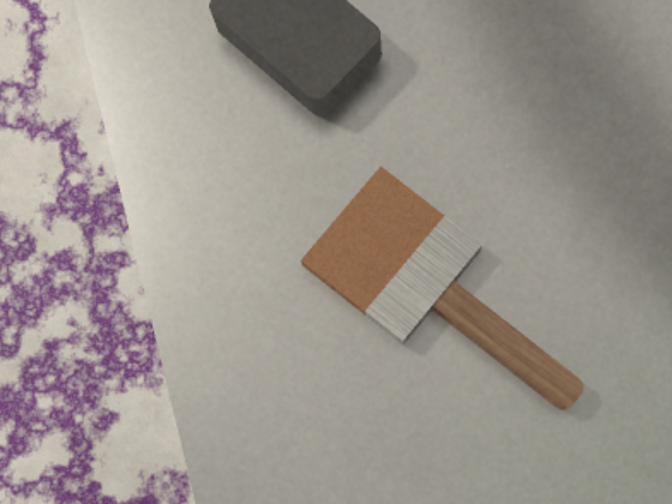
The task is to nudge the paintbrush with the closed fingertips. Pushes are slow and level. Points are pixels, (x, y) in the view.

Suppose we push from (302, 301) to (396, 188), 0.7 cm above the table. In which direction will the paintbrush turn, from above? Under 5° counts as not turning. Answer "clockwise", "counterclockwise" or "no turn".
clockwise
